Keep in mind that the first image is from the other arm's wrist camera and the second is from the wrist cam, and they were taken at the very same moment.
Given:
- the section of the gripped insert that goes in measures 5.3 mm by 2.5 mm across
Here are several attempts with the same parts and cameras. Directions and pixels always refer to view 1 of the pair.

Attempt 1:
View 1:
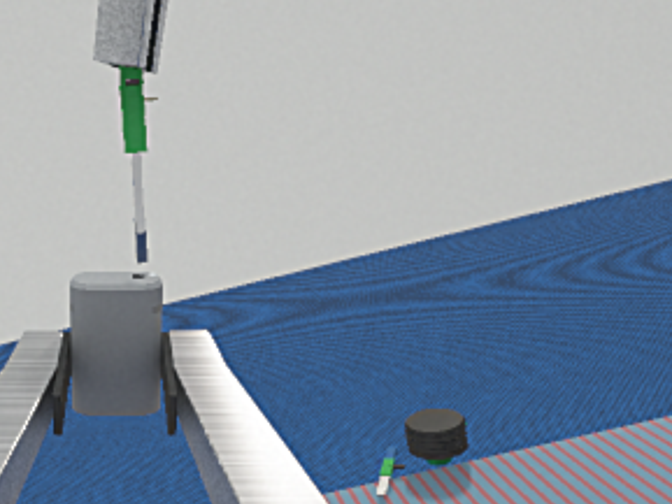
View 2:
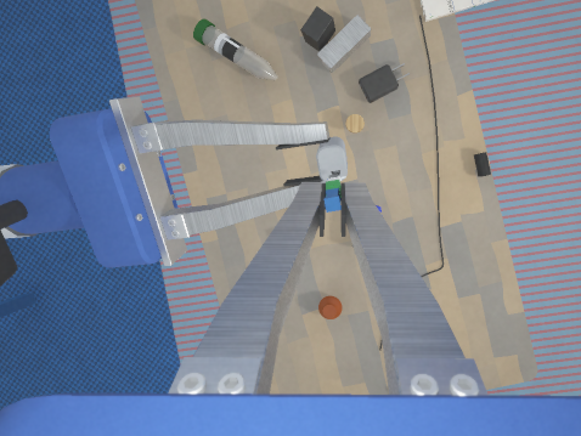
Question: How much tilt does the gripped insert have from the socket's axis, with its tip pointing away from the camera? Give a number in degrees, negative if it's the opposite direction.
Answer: -1.5

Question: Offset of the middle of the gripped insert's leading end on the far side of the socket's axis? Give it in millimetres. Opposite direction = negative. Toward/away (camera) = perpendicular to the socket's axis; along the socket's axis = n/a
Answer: -1.3

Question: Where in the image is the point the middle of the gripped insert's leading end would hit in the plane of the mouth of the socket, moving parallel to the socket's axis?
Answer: [142, 277]

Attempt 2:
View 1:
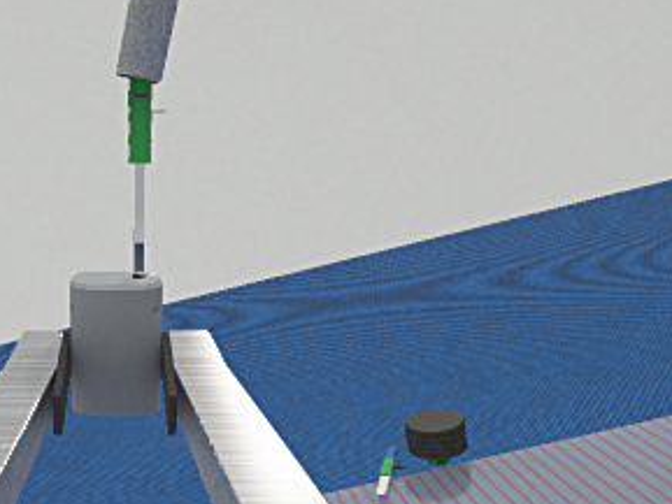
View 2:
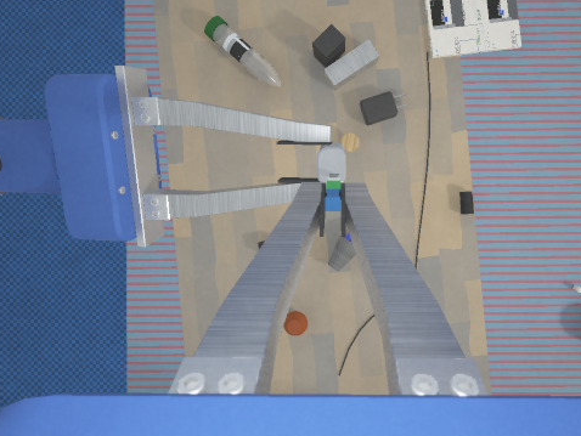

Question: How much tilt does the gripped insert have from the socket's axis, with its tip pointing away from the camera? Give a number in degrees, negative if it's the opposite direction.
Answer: 0.0

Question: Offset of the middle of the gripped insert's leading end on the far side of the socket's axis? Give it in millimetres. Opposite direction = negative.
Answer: 0.0

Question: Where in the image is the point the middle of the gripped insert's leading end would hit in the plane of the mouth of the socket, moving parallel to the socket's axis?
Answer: [138, 276]

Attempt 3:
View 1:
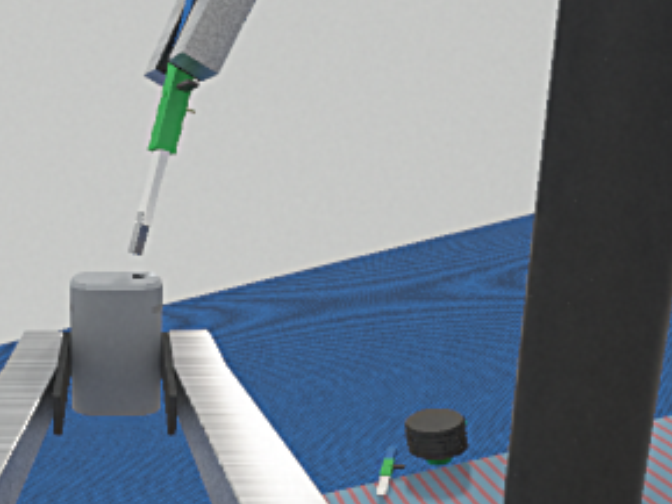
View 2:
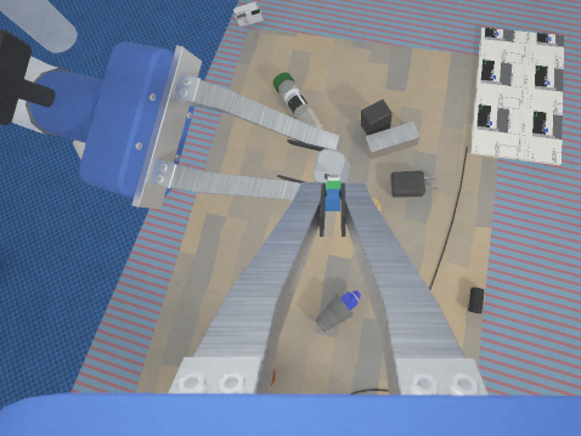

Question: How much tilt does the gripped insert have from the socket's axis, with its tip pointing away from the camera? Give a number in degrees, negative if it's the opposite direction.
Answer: -11.8

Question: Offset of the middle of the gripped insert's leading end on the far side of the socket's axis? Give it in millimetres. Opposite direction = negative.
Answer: +4.0

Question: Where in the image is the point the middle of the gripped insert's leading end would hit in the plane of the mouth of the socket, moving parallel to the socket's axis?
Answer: [135, 272]

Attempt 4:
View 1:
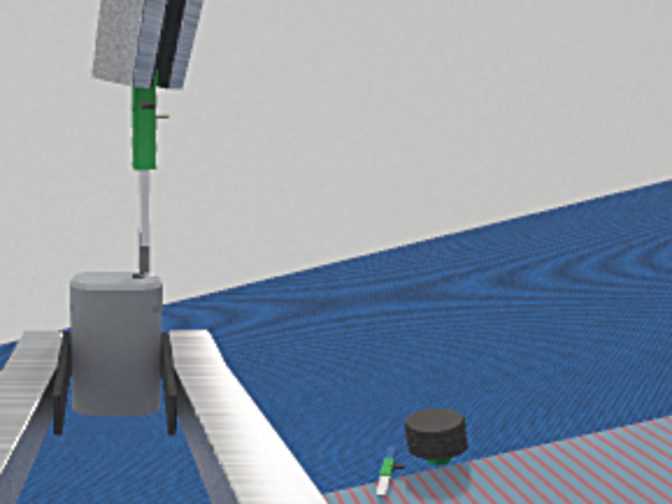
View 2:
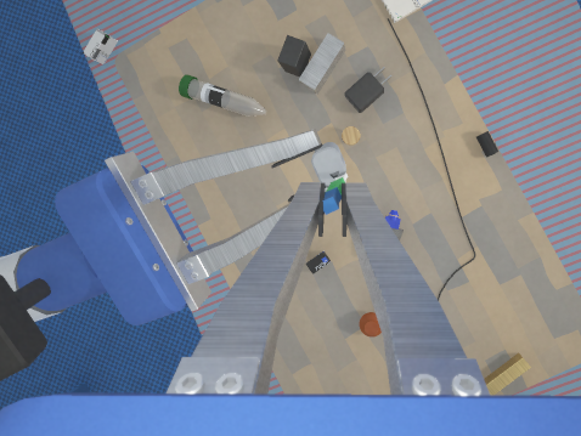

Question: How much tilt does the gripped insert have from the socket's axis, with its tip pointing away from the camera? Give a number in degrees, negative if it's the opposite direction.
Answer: +6.1

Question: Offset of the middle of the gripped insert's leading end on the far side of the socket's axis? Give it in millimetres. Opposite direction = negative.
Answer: +4.3

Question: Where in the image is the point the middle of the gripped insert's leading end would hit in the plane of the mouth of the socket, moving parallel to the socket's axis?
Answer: [144, 272]
